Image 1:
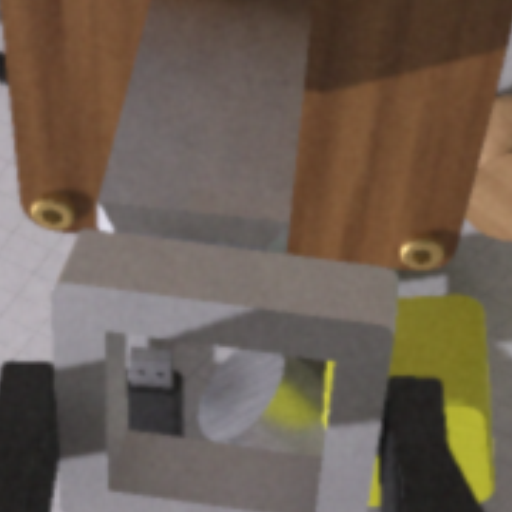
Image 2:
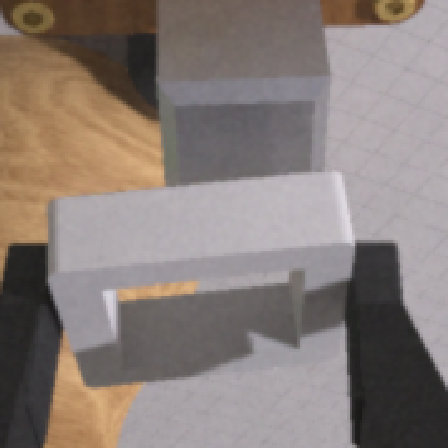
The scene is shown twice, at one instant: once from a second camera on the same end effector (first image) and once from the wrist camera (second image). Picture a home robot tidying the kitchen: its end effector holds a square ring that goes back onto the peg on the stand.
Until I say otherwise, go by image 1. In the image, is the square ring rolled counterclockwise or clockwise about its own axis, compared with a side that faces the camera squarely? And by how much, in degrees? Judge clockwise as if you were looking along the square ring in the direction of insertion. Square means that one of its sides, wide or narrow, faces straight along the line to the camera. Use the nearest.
8° counterclockwise

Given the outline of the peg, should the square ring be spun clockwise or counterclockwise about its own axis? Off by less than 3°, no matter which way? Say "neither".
neither

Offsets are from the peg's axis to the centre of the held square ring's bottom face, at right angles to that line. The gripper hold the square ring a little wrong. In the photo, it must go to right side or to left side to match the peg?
Left side

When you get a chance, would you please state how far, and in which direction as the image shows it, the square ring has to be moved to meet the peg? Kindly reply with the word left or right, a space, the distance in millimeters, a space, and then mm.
left 5.5 mm
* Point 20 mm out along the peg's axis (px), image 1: (162, 440)

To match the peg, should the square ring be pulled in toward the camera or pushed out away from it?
Pushed out
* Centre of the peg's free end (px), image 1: (189, 290)
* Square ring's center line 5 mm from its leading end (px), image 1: (221, 403)
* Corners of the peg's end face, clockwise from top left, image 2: (174, 106), (314, 100), (309, 192), (180, 197)
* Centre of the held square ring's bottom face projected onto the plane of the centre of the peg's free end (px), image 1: (241, 277)
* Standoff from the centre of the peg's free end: 12.6 mm
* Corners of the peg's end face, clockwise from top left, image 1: (113, 230), (267, 246), (258, 345), (116, 329)
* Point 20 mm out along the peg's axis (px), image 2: (254, 287)

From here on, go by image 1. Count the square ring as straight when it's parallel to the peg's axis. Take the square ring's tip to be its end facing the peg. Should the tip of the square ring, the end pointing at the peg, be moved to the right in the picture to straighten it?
No
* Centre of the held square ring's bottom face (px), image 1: (229, 369)
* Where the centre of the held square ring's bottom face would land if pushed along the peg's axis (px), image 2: (198, 169)

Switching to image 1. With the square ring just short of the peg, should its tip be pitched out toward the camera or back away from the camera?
Out toward the camera

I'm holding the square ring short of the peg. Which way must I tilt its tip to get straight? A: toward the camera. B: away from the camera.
A
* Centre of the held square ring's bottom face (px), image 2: (201, 251)
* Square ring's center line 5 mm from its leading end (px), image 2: (205, 291)
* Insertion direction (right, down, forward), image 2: [-0.06, -0.71, 0.70]
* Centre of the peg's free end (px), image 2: (244, 151)

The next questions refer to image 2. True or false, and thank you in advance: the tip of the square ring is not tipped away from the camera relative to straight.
True
